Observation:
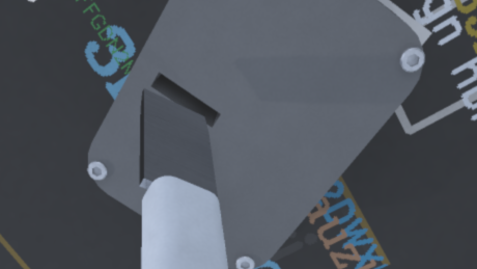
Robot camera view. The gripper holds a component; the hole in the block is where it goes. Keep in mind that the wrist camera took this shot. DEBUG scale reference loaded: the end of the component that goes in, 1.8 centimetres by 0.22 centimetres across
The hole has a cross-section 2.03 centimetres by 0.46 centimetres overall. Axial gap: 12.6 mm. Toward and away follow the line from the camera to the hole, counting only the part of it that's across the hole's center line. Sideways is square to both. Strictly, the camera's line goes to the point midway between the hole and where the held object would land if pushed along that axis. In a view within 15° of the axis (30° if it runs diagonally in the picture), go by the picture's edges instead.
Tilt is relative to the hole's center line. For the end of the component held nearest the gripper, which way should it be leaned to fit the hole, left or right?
left
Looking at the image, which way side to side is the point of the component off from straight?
Left
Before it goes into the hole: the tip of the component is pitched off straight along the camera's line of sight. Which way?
Toward the lens
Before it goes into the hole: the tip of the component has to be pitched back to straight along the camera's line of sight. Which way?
Away from the lens
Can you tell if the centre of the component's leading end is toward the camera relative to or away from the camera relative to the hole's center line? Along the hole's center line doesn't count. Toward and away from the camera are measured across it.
Toward
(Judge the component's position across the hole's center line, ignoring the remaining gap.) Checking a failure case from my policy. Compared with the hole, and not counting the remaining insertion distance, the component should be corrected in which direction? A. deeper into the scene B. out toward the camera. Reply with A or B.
A
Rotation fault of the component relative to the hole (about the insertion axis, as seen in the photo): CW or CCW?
CCW
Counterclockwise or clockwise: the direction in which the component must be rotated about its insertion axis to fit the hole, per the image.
clockwise
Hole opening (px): [186, 100]
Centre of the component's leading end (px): [174, 104]
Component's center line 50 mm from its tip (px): [182, 232]
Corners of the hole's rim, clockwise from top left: [158, 71], [221, 114], [212, 127], [150, 86]
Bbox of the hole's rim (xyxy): [150, 71, 221, 127]
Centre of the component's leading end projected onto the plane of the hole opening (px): [181, 92]
